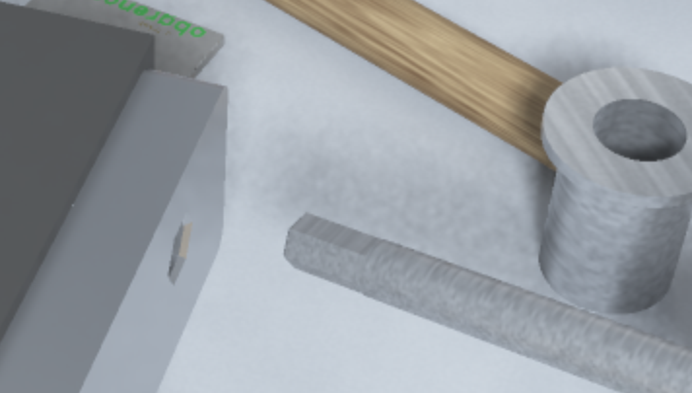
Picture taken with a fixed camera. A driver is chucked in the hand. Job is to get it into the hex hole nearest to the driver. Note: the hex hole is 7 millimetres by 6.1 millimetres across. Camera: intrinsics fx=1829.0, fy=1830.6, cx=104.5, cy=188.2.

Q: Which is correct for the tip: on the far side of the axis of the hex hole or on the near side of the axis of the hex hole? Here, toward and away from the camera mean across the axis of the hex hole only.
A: Far side
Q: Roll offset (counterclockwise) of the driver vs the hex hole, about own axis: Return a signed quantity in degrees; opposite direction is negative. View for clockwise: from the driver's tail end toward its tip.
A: -4
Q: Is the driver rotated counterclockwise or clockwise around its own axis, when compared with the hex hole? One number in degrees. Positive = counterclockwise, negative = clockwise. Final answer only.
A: -4
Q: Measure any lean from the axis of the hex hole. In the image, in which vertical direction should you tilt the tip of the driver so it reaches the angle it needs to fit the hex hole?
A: Down
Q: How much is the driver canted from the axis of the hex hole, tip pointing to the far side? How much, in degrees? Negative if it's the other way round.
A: 20
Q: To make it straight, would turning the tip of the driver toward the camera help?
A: Yes
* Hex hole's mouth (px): (180, 248)
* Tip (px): (297, 239)
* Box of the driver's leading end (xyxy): [281, 212, 313, 265]
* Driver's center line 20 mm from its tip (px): (458, 298)
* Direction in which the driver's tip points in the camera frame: [-0.77, -0.29, 0.57]
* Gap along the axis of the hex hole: 12.0 mm
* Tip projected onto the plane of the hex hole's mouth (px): (193, 214)
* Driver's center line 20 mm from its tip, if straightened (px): (479, 283)
